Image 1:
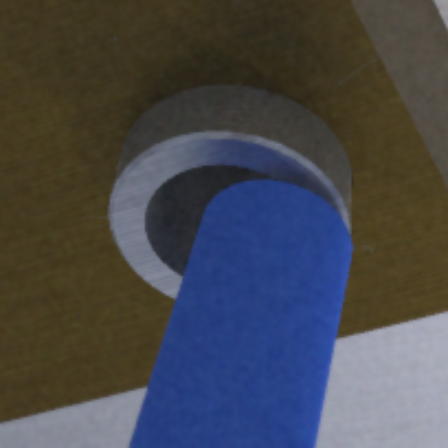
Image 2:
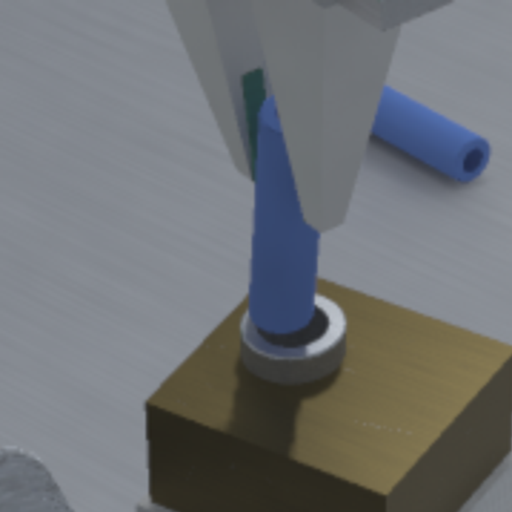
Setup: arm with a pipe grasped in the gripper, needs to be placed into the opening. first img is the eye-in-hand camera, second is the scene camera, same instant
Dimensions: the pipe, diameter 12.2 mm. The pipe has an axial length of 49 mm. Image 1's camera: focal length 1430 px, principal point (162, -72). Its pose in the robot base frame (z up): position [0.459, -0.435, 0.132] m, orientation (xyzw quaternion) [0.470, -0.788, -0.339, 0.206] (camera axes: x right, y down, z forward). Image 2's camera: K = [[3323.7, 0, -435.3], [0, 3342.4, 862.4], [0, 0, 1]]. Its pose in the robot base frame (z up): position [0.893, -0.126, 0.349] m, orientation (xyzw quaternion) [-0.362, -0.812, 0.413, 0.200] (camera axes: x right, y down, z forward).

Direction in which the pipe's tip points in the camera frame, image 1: [0.24, -0.51, 0.83]
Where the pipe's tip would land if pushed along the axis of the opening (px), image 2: (280, 313)
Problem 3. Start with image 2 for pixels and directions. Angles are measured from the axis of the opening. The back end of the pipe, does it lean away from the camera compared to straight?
No
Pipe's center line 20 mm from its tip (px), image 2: (286, 232)
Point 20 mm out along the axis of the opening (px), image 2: (292, 239)
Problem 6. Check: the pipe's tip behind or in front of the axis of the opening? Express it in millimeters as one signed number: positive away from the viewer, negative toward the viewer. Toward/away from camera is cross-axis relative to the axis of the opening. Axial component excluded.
3.3
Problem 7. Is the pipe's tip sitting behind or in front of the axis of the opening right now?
Behind
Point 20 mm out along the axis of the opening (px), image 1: (200, 432)
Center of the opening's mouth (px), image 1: (227, 229)
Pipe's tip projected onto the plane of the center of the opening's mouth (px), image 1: (276, 232)
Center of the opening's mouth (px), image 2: (292, 324)
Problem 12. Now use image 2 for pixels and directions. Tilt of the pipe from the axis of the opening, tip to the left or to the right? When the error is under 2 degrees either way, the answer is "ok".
Left
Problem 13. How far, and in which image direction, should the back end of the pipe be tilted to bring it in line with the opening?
3° to the left
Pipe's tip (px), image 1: (275, 239)
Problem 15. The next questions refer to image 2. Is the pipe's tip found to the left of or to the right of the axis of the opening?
Left
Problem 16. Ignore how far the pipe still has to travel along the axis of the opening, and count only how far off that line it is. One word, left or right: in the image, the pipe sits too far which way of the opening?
left
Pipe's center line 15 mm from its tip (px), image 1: (238, 384)
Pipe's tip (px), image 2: (280, 309)
